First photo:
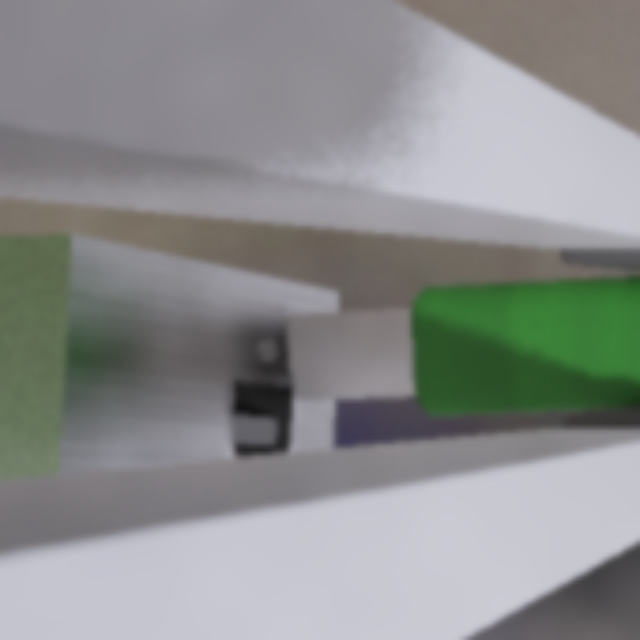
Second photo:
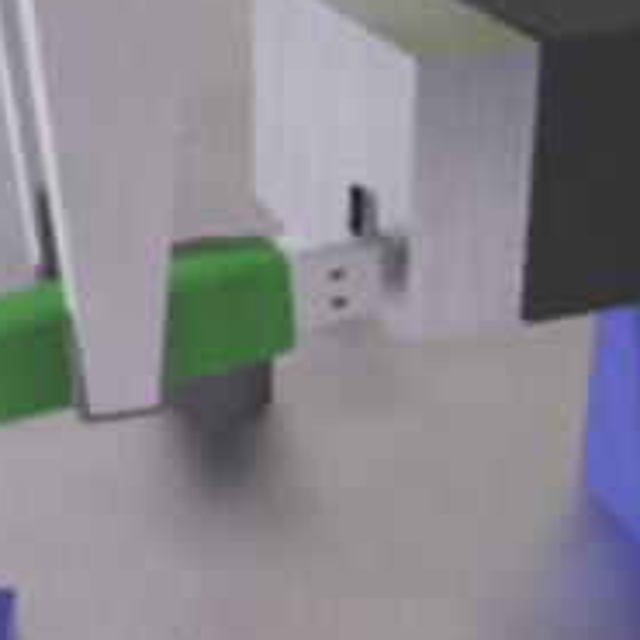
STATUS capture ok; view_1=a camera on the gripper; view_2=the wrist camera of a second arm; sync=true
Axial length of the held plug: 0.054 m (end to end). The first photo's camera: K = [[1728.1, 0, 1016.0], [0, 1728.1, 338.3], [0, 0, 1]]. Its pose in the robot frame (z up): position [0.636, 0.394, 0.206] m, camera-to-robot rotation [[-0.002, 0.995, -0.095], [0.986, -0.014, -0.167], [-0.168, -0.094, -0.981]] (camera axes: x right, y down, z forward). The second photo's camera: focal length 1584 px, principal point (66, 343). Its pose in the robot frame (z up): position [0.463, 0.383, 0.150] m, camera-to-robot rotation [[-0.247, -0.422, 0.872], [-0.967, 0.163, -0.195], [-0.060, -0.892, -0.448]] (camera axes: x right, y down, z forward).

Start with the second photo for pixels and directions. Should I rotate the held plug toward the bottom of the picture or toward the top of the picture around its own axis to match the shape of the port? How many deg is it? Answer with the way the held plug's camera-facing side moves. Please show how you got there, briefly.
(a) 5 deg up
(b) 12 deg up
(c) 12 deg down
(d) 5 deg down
Across its tip, its midline runs from (366, 237) to (371, 299)
Matched to the port, that would run from (367, 238) to (369, 298)
So it's rolled about 5° toward the top of the picture
=> d
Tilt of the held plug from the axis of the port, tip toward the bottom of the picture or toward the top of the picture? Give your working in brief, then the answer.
Tip at (368, 269)
30 mm back along its center line: (134, 326)
If it were straight, that would be at (130, 308)
The difference has a component of 18.3 px toward the bottom of the picture
At about 8.6 px/mm, that's 18.3 / 8.6 = 2.1 mm
Its tail end leans asin(2.1 / 30) = 4° that way, so its tip points toward the top of the picture
=> up
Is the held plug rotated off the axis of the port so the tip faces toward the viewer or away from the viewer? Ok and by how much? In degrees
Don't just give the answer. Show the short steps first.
Tip at (368, 269)
30 mm back along its center line: (134, 326)
If it were straight, that would be at (130, 308)
The difference has a component of 0.6 px toward the viewer
At about 2.04 px/mm, that's 0.6 / 2.04 = 0.3 mm
Its tail end leans asin(0.3 / 30) = 1° that way, so its tip points away from the viewer
=> 1 deg away
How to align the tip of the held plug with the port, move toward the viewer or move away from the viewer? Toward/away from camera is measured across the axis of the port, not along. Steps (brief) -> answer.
The second photo: tip at (368, 269), port at (361, 218)
The first photo: tip at (310, 357), port at (262, 430)
Let g be the gap along the axis, d the offset away from the second photo's camera, and s the offset downward in the second photo
s ≈ 6.2 mm
In the second photo it looks 0.1 mm out along the axis: 0.92 g + 0.38 d - 0.01 s = 0.1
In the first photo it looks -6.2 mm across the axis (down is positive): 0.92 d - 0.39 s = -6.2
Solving: g = 1.9 mm, d = -4.1 mm
=> away
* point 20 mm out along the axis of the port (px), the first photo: (485, 429)
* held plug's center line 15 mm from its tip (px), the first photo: (478, 349)
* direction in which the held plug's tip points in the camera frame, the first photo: [-0.99, 0.05, 0.10]
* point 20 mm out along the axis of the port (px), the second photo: (207, 243)
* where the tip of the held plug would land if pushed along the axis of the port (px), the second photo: (382, 266)
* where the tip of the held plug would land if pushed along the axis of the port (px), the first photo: (291, 358)
